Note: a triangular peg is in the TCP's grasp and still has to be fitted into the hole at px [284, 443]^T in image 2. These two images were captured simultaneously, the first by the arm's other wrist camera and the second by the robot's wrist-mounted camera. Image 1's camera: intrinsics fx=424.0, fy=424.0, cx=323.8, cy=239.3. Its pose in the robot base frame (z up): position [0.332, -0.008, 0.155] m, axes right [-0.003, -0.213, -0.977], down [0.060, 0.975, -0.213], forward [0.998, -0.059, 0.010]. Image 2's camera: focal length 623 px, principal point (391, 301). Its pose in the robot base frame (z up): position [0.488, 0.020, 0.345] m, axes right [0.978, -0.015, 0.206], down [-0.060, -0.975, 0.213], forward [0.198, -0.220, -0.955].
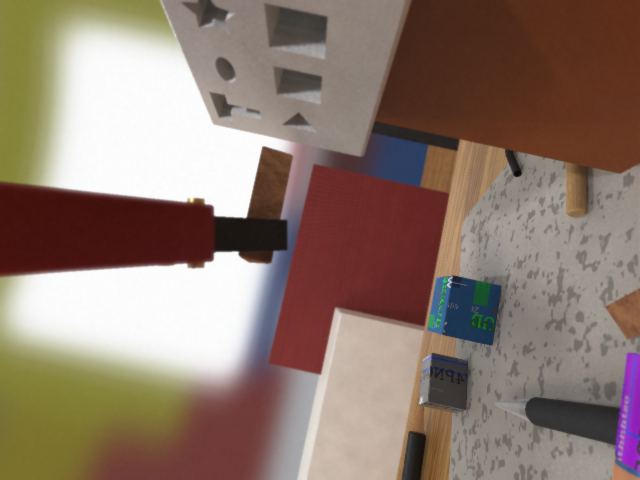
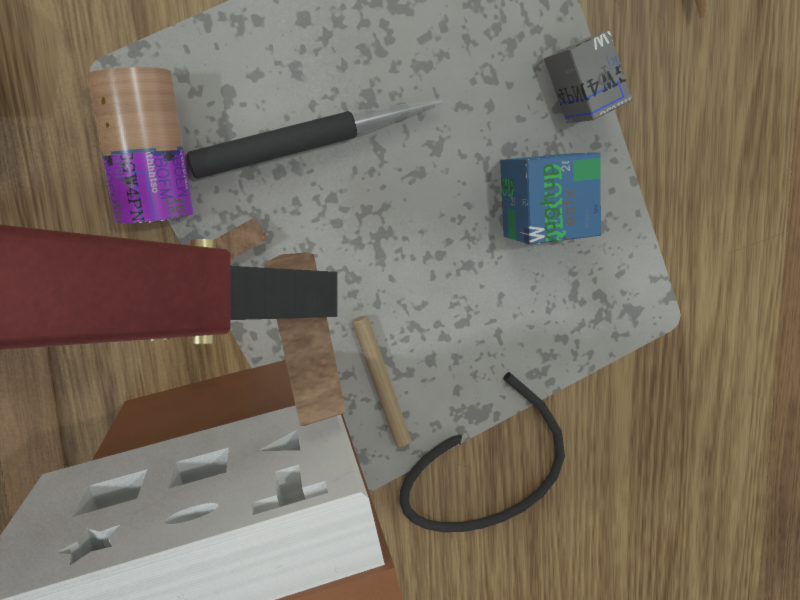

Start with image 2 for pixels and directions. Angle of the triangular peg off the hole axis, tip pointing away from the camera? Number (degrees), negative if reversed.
-2
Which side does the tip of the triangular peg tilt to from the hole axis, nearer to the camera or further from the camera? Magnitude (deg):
Nearer, 2°
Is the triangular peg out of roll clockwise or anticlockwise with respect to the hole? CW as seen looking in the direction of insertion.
Anticlockwise
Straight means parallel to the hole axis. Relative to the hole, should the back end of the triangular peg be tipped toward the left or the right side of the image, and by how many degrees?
Toward the left side, 2 degrees
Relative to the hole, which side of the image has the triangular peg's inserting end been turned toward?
Left
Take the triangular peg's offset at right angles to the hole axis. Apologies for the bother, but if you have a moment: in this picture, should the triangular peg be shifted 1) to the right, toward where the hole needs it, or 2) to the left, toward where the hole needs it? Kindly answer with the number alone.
2
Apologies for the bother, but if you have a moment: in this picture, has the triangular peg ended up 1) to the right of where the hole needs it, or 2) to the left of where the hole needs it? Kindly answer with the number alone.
1
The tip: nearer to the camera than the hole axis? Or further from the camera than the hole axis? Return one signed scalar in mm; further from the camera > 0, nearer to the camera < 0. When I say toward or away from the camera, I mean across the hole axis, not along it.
-8.4
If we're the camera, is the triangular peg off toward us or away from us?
toward us
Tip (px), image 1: (275, 152)
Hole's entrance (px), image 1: (299, 123)
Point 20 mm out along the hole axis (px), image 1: (287, 171)
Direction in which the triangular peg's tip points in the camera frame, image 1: [0.17, -0.96, 0.21]
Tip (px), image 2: (320, 416)
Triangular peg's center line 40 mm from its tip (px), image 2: (290, 275)
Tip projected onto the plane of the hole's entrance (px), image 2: (327, 444)
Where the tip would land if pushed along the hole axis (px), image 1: (280, 133)
